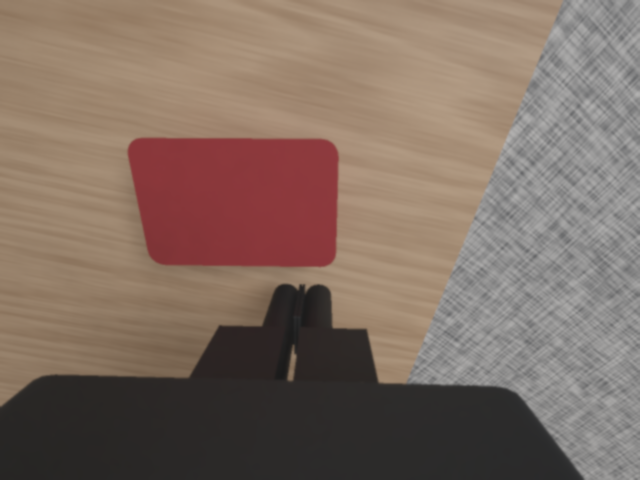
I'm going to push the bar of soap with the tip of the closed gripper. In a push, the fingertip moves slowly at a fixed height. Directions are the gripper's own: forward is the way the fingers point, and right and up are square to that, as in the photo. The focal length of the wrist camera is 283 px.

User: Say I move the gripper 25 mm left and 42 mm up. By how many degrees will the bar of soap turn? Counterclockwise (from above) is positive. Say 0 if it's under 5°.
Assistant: 0
